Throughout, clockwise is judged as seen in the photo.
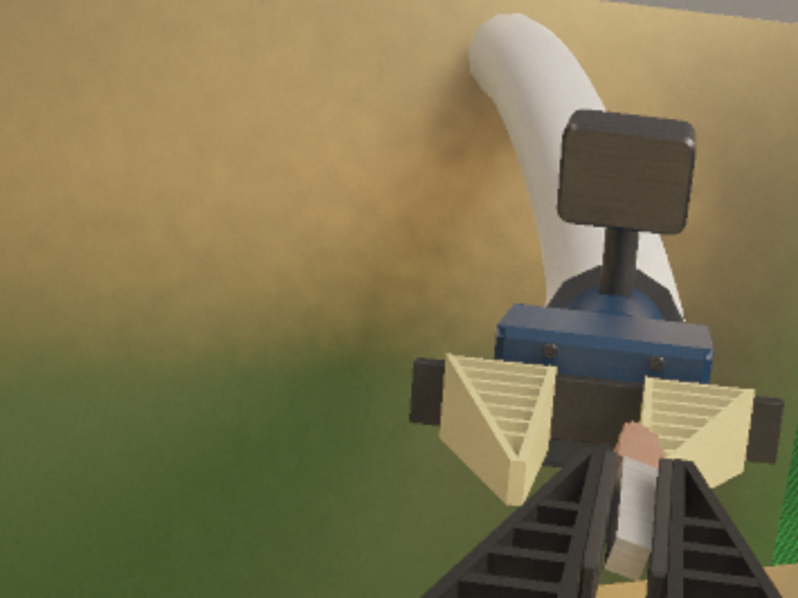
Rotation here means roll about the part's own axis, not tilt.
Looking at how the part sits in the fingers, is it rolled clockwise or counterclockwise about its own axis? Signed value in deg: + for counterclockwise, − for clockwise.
-14.6
